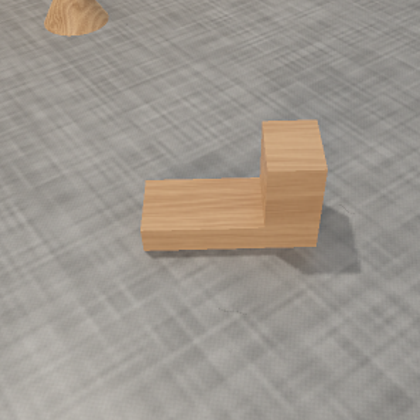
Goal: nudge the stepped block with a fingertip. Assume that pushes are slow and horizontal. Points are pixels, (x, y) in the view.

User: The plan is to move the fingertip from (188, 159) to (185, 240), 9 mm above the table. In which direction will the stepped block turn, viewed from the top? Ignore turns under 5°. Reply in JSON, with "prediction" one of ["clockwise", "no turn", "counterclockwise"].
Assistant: {"prediction": "counterclockwise"}
